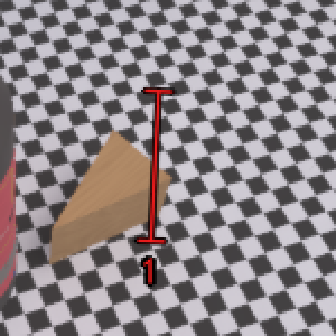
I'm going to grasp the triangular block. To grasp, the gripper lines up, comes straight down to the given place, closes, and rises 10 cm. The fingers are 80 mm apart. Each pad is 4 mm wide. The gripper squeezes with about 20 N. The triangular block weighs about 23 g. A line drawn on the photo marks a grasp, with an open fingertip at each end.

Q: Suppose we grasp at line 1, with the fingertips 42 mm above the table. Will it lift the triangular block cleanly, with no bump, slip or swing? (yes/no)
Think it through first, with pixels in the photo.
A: Open fingertips: [151, 241] and [158, 91]
Way in: clear.
Between the pads: nothing. They close 5 mm short of it.
Answer: no
